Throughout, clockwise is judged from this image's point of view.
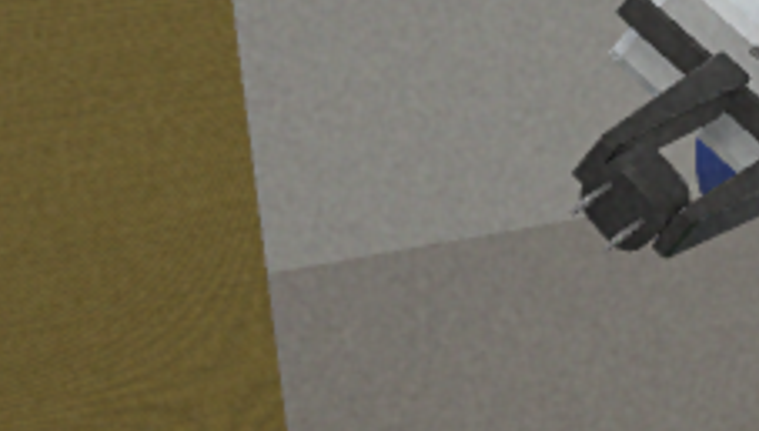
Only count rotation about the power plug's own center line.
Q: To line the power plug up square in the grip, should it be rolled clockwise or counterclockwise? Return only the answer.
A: Counterclockwise

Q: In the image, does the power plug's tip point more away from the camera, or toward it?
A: Toward
